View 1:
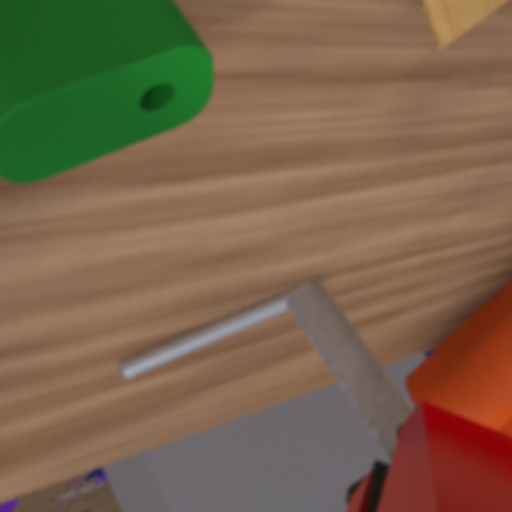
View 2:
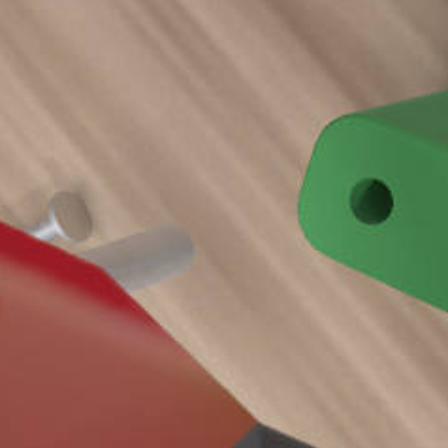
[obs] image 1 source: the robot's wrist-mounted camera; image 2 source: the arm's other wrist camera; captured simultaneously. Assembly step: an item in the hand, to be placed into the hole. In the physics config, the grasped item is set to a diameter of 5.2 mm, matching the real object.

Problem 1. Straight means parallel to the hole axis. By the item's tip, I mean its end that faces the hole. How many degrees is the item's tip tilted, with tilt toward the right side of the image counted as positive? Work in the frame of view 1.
-2°
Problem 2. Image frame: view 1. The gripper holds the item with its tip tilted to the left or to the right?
The tip is tilted to the left.
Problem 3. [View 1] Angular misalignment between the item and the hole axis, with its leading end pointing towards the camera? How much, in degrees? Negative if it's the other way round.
-2
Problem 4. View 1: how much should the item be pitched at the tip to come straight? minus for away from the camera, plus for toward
+2°
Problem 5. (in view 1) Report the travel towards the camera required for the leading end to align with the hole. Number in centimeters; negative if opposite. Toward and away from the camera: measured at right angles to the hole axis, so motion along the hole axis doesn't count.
0.10
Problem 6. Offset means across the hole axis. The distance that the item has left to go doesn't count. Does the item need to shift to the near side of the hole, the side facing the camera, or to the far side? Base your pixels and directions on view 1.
near
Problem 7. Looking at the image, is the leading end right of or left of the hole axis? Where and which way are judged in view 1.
right
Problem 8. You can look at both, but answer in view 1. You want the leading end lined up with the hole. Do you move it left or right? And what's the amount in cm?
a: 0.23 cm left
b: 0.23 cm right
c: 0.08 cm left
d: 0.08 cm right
a
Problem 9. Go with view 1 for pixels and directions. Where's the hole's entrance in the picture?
(157, 97)
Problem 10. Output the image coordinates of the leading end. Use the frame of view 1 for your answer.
(303, 293)
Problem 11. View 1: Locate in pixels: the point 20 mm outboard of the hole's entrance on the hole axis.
(220, 197)
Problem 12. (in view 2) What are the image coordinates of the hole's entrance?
(371, 201)
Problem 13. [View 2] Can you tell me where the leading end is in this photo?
(172, 249)
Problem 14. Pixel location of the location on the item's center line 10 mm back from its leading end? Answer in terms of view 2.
(112, 270)
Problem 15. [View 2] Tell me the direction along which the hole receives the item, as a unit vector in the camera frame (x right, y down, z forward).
[0.64, -0.23, 0.74]
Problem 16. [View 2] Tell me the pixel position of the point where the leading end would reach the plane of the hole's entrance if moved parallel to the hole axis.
(352, 191)
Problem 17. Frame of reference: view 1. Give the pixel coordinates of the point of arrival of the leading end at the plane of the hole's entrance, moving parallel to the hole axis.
(173, 92)
